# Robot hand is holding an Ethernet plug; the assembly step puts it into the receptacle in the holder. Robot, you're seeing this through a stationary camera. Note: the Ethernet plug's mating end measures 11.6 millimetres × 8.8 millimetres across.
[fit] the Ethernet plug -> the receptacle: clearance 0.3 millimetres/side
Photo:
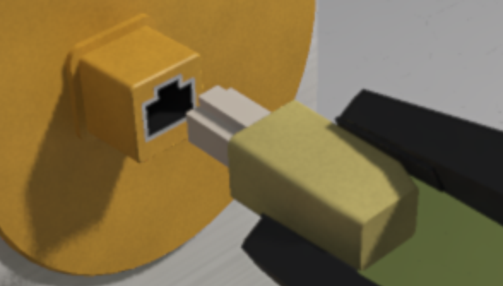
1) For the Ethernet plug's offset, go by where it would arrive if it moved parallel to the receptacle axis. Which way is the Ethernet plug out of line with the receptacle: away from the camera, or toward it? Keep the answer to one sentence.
It is out of line toward the camera.

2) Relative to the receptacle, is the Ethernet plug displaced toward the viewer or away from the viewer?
Toward the viewer

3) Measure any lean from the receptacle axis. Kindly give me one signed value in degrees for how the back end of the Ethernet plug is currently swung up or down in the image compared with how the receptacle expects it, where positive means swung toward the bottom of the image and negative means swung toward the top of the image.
+2.4°

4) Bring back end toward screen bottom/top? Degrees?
Toward screen top, 2.4°

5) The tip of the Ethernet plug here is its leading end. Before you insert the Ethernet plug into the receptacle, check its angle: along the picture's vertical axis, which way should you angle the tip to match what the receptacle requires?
Down

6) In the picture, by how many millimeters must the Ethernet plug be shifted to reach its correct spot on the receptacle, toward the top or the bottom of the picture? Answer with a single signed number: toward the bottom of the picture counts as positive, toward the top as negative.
+3.0 mm
